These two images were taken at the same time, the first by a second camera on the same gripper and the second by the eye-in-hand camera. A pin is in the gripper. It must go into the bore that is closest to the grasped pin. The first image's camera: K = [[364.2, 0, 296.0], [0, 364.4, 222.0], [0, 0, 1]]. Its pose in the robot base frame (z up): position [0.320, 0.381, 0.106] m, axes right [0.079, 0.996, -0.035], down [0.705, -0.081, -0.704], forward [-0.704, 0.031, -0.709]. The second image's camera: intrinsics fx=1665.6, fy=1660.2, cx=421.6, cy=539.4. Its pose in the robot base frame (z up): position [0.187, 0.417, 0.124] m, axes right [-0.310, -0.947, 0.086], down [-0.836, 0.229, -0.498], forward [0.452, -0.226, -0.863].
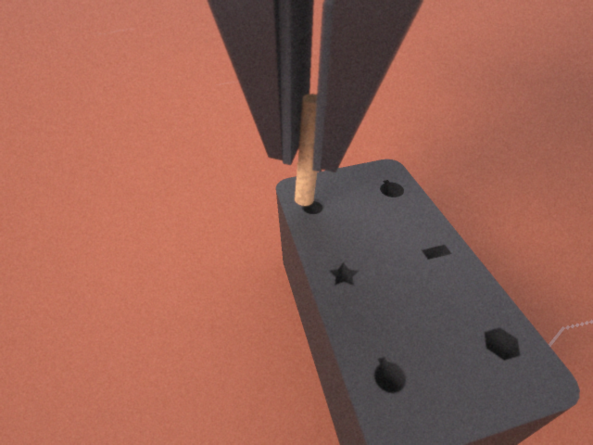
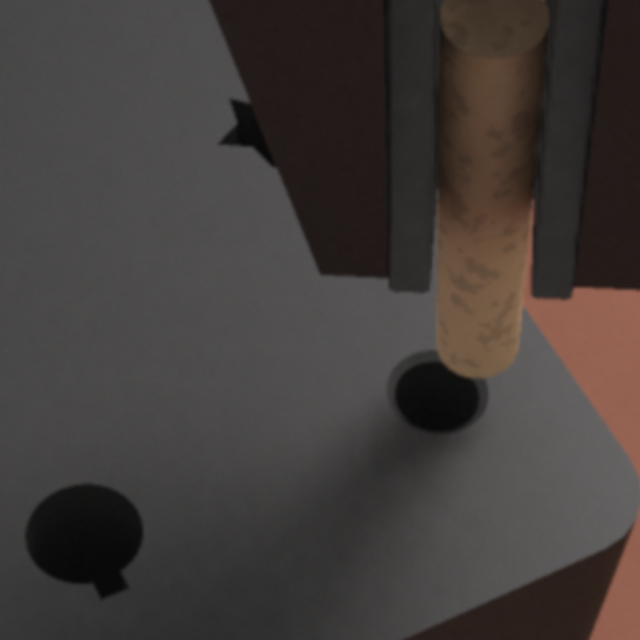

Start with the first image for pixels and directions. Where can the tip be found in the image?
(304, 199)

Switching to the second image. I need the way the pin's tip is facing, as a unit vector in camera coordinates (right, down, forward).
[0.00, 0.43, 0.90]

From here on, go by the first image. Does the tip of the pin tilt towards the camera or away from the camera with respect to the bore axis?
Towards

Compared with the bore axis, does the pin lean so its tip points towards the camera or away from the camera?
Towards

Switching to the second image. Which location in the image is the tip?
(477, 342)

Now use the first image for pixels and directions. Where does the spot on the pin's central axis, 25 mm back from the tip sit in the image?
(312, 115)

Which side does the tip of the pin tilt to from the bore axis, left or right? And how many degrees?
Left, 6°

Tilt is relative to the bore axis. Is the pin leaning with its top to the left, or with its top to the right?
Top to the right

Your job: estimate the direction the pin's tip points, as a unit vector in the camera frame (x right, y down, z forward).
[-0.07, 0.74, 0.67]

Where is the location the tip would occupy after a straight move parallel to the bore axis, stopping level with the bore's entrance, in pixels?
(304, 208)

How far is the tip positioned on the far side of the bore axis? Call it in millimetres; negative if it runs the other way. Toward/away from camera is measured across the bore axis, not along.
-0.9

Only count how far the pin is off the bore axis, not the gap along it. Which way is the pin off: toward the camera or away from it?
Toward the camera, 0.9 mm.

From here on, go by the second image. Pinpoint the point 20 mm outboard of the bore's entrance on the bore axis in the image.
(472, 181)

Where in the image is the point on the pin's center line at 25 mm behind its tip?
(491, 75)

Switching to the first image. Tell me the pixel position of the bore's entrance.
(313, 206)

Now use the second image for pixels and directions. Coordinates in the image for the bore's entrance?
(437, 391)

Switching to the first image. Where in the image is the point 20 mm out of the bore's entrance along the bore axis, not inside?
(312, 147)

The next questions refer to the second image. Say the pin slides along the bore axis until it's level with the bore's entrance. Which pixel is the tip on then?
(471, 374)

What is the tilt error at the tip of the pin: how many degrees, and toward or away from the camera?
5° away from the camera
